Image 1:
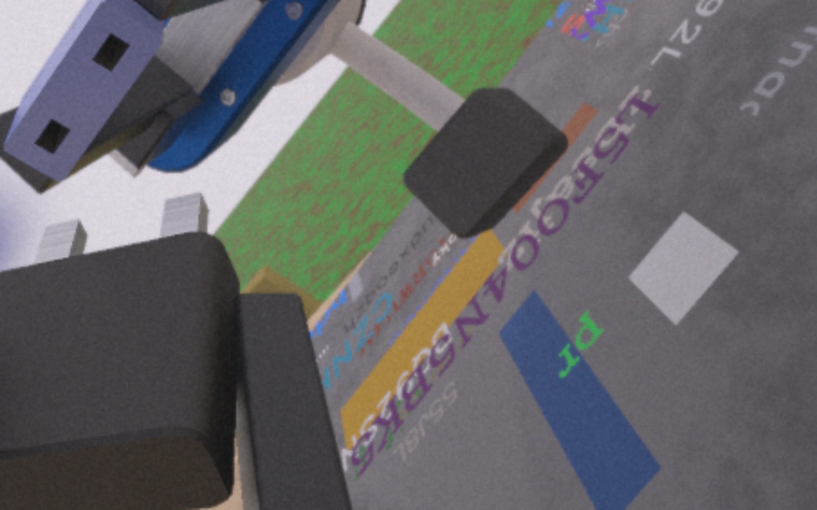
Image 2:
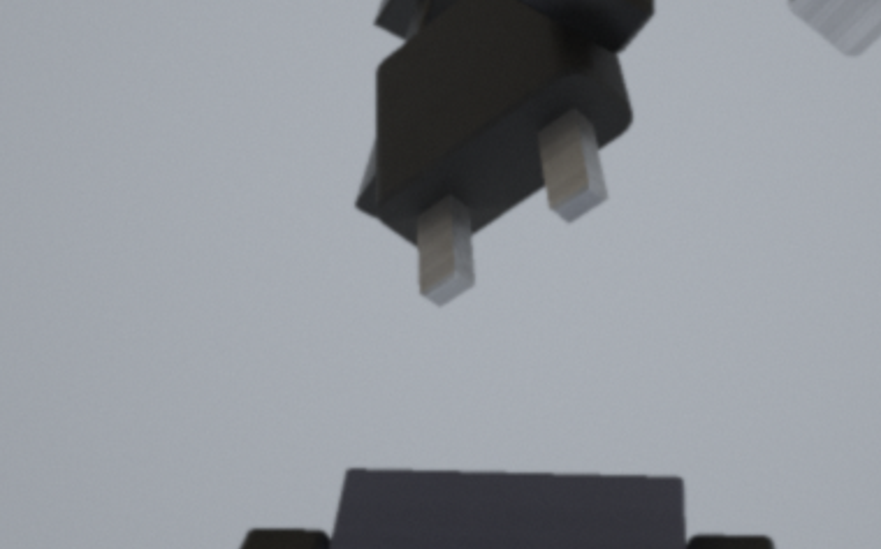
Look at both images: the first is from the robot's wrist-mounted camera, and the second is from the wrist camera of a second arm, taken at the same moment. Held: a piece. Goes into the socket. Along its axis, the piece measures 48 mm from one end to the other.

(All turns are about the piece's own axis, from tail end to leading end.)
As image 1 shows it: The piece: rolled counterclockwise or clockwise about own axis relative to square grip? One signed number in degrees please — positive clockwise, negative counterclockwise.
-20
